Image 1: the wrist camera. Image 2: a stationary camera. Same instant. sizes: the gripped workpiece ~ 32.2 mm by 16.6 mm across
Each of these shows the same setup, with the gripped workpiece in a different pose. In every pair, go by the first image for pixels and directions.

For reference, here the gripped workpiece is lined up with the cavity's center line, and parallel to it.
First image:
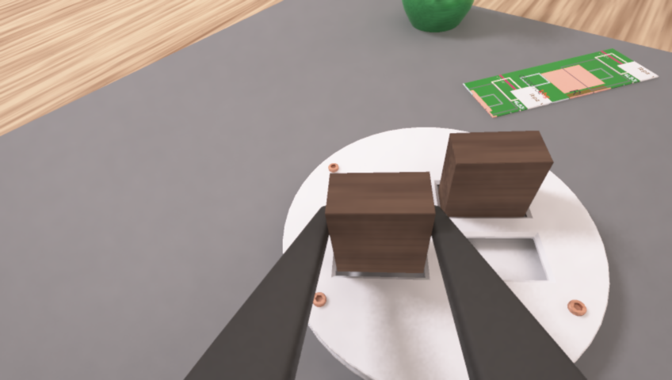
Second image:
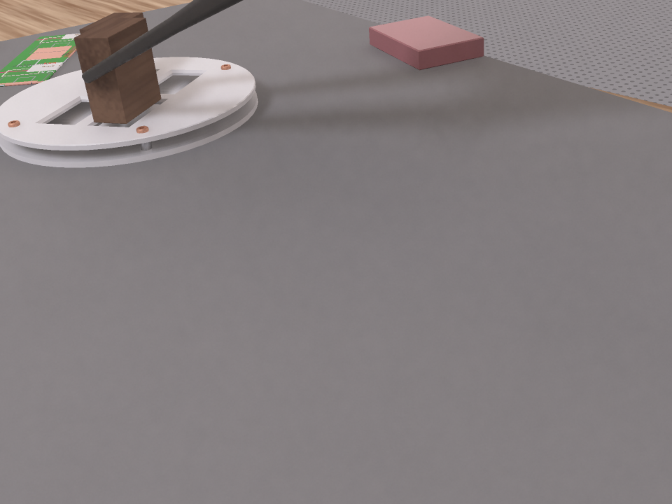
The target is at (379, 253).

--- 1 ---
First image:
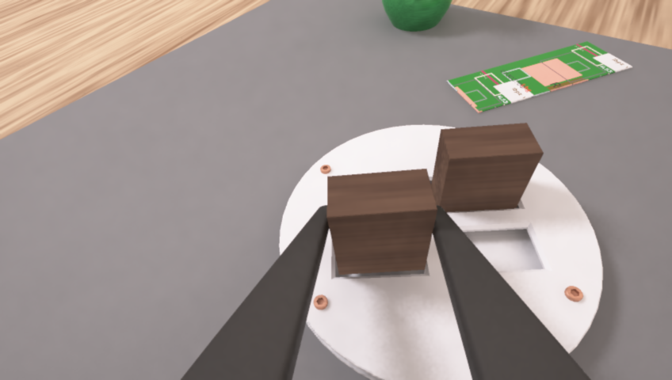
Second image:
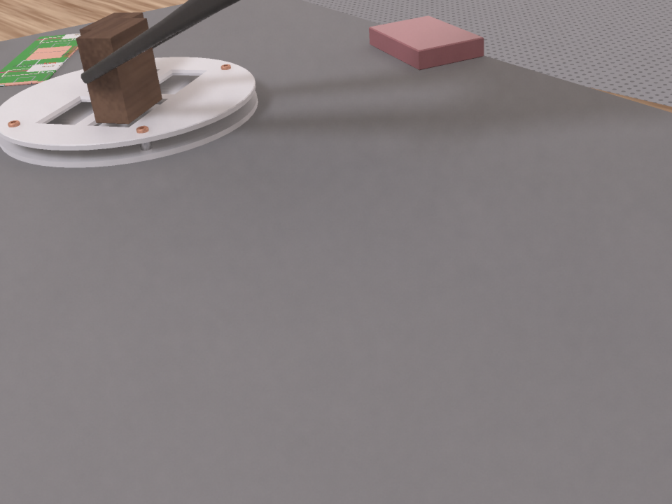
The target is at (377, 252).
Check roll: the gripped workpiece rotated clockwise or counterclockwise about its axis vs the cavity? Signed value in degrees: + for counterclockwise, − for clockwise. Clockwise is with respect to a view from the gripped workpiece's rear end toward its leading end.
1.2
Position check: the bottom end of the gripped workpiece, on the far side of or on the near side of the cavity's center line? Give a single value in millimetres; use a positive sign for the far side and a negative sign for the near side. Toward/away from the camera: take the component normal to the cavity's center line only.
0
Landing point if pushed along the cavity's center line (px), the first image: (379, 253)

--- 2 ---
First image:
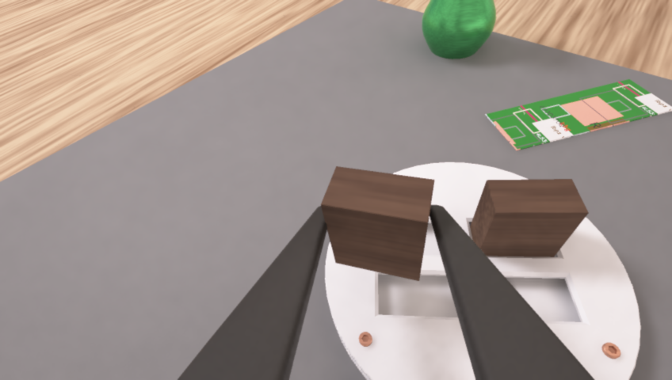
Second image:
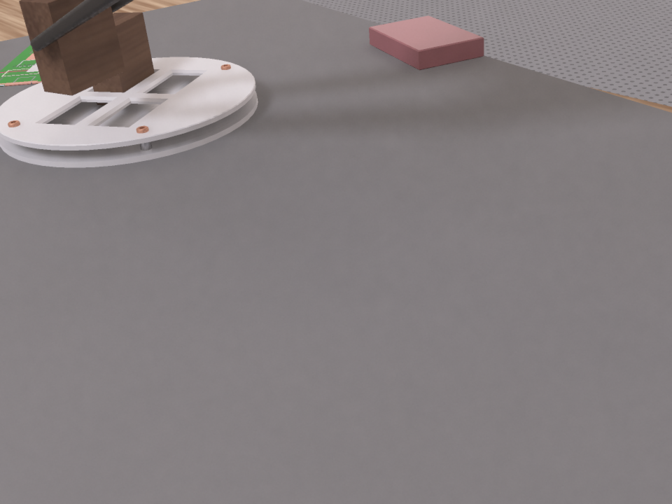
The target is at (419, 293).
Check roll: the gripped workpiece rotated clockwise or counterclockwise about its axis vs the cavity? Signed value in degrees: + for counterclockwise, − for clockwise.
-12.7
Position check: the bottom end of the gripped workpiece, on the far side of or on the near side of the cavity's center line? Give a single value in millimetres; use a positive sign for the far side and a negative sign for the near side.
5
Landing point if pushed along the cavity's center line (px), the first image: (380, 275)

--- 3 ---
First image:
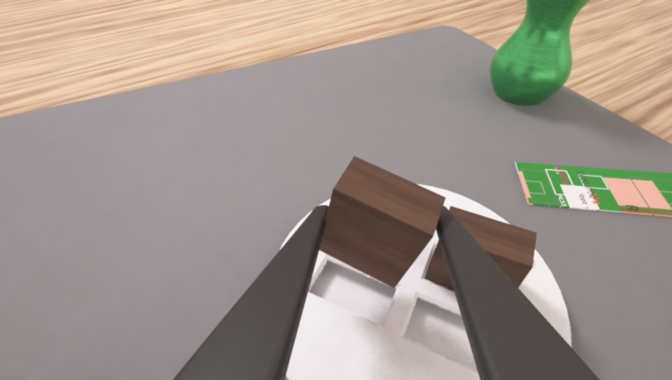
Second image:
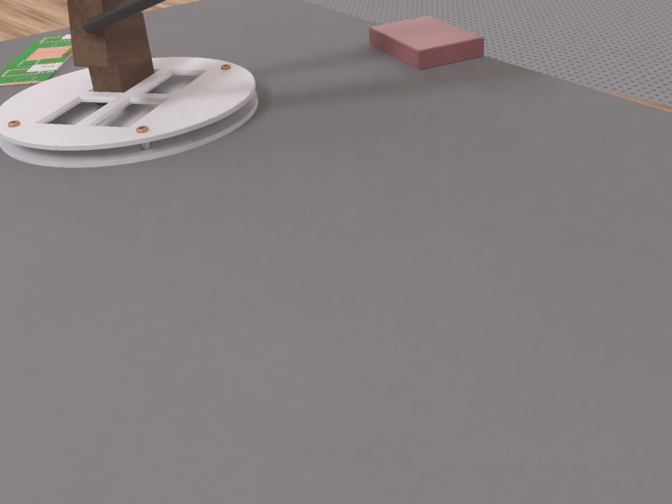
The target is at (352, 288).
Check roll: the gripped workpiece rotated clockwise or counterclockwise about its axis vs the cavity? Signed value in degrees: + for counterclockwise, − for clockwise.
2.1
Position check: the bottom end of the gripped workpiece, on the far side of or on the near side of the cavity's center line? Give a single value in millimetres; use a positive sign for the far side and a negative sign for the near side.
4
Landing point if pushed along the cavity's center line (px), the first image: (362, 279)

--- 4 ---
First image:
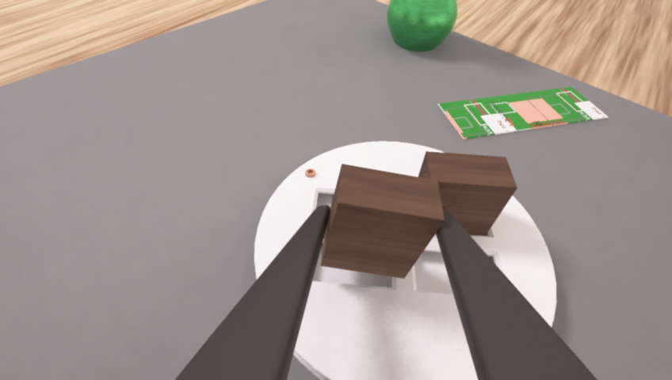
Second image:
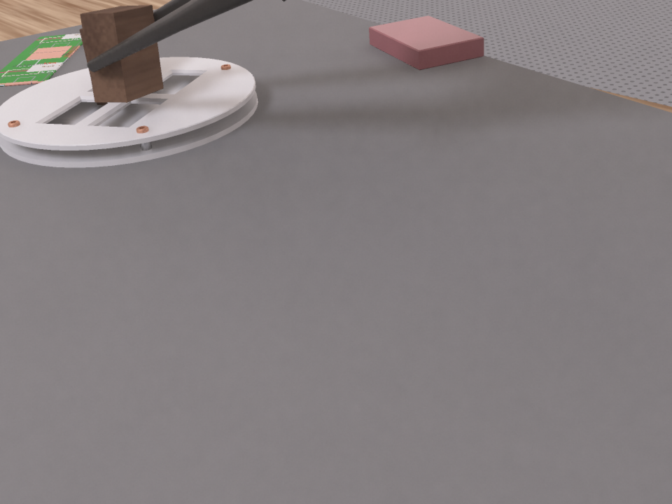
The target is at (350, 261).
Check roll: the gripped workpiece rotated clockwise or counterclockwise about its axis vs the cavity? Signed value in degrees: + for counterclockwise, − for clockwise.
-0.1
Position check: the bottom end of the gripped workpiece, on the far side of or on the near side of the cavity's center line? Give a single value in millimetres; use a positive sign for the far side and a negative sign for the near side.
1
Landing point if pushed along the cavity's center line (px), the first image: (361, 261)

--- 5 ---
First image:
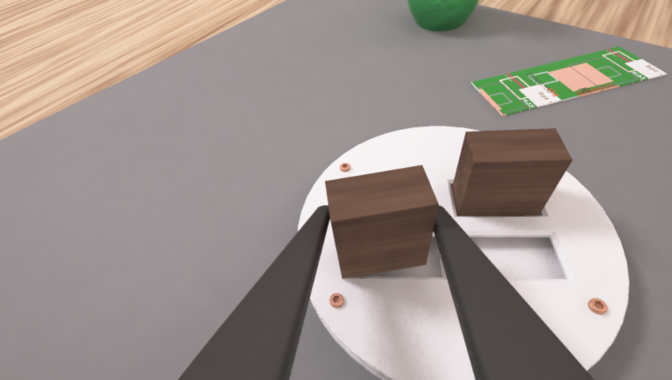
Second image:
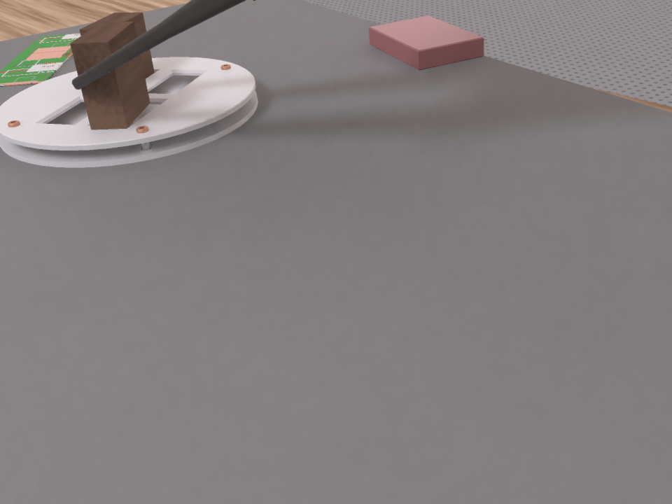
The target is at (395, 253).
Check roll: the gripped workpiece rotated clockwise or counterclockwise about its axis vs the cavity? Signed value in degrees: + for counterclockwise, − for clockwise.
11.1
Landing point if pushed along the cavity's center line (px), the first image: (379, 253)
